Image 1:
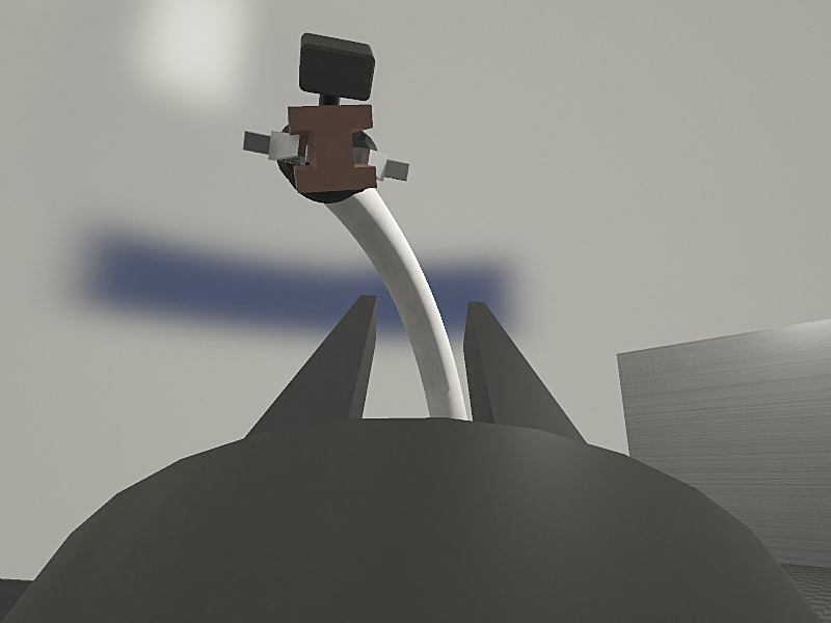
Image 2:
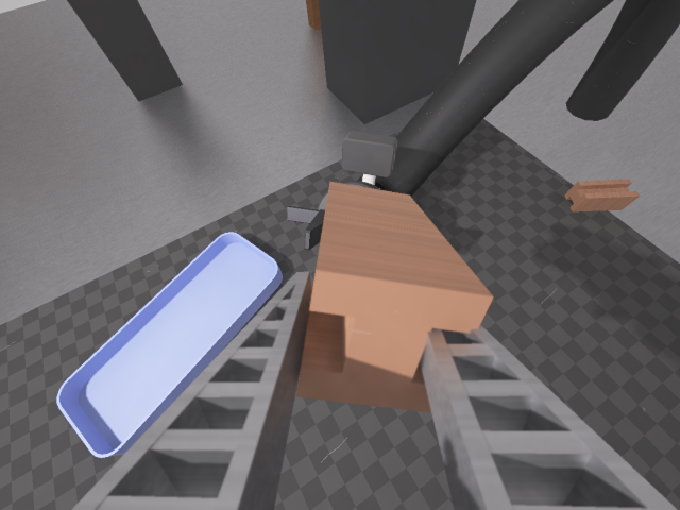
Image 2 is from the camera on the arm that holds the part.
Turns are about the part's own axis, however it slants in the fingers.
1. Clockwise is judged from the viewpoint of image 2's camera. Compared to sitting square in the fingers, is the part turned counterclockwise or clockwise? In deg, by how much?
Clockwise, 14°
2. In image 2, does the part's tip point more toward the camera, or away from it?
Away
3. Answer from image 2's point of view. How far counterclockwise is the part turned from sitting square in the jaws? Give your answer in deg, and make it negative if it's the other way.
-14
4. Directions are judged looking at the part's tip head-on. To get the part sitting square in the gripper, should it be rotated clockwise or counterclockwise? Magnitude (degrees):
Clockwise, 14°
